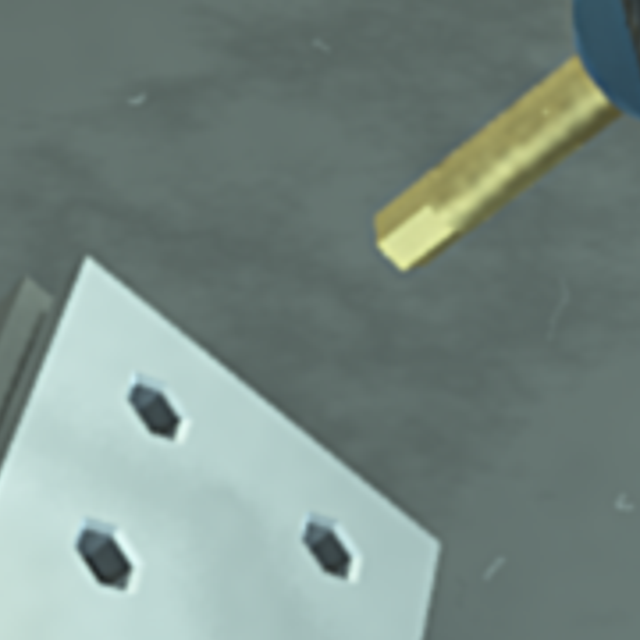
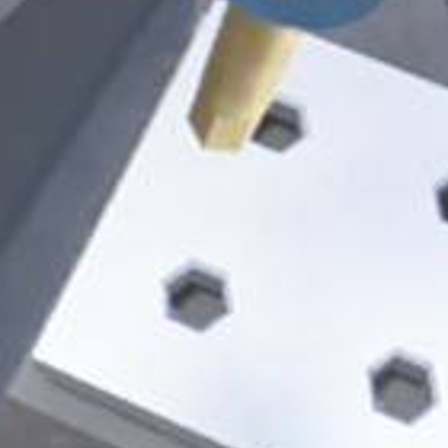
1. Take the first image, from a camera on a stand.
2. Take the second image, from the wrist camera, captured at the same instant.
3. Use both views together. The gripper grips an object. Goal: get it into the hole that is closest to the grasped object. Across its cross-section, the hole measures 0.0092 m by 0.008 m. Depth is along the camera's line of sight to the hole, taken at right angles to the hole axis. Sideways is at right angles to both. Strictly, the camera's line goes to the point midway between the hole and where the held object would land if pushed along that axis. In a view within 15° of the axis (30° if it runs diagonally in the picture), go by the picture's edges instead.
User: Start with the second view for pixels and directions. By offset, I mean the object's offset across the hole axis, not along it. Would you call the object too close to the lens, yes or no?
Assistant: No

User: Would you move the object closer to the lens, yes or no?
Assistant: Yes

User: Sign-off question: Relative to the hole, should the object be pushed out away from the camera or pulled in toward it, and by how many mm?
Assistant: In toward the camera, 4.9 mm

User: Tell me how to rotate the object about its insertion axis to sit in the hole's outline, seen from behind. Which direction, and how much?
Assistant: Clockwise, 23 degrees

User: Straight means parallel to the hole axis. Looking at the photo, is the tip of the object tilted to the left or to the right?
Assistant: To the left.

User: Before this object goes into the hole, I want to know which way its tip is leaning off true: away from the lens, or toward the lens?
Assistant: Away from the lens
